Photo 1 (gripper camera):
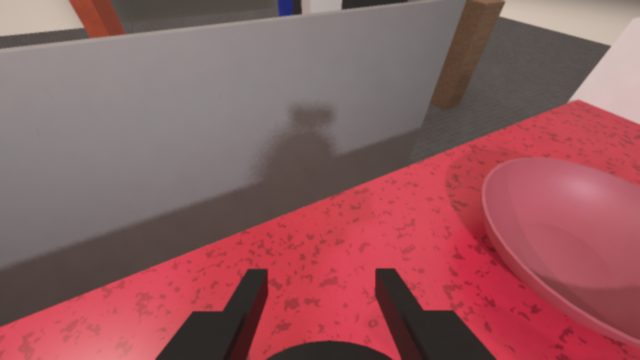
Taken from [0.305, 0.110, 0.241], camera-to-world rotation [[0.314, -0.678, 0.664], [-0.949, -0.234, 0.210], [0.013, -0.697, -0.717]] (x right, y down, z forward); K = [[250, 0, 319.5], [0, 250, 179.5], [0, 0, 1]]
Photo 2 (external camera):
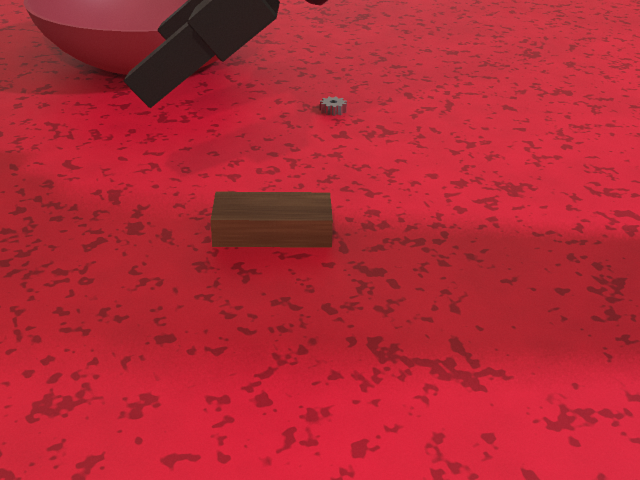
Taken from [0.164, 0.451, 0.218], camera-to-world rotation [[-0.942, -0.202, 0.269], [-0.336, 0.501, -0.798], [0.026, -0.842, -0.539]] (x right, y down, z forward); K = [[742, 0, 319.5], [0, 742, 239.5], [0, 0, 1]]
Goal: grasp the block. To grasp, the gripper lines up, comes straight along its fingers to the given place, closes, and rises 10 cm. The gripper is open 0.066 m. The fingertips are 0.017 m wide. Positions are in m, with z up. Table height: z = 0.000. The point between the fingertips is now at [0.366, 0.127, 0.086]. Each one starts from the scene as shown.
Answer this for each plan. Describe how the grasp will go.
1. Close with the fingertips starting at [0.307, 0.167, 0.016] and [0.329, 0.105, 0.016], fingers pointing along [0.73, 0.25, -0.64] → It's held firmly, and lifts cleanly.
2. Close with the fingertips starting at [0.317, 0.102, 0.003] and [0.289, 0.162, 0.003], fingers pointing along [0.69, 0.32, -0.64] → A finger hits the table on the way in.
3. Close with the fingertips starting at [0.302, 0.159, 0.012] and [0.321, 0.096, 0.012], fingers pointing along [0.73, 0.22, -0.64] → It's held firmly, and lifts cleanly.
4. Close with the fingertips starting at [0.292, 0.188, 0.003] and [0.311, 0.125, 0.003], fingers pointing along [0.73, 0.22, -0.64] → A finger hits the block on the way in.
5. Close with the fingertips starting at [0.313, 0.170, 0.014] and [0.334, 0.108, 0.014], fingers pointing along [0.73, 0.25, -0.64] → It's held firmly, and lifts cleanly.
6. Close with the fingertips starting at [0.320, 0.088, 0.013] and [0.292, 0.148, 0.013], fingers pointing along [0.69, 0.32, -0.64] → It's held firmly, and lifts cleanly.
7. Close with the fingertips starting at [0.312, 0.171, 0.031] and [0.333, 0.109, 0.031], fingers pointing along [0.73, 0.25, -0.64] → The fingers miss it, and close on air.
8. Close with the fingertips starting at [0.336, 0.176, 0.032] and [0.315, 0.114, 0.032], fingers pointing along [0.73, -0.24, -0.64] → The fingers miss it, and close on air.
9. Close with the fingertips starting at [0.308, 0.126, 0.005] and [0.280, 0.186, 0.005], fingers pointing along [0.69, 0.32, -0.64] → A finger hits the block on the way in.
